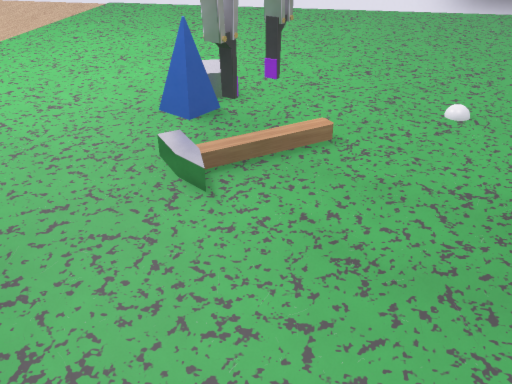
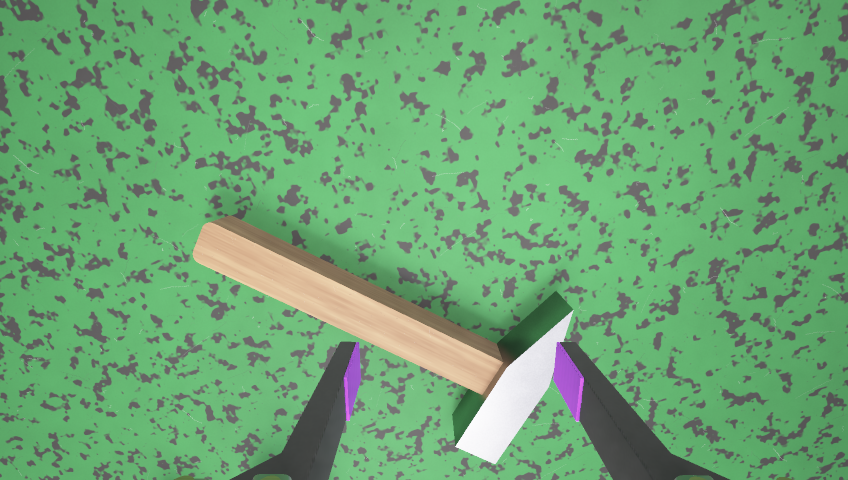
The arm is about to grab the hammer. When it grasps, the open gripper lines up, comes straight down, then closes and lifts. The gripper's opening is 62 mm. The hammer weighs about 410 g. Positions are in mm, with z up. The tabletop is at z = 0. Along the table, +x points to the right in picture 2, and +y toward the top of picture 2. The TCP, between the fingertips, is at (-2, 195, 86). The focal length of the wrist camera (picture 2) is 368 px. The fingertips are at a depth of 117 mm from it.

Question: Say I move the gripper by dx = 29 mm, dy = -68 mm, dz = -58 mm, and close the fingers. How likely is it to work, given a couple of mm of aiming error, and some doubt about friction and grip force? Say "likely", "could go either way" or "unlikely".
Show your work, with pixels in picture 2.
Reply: Open fingertips: (440, 414) and (560, 414)
Their height above the table: 28 mm
Way in: clear.
Between the pads: nothing. They close 3 mm short of it.
Answer: unlikely
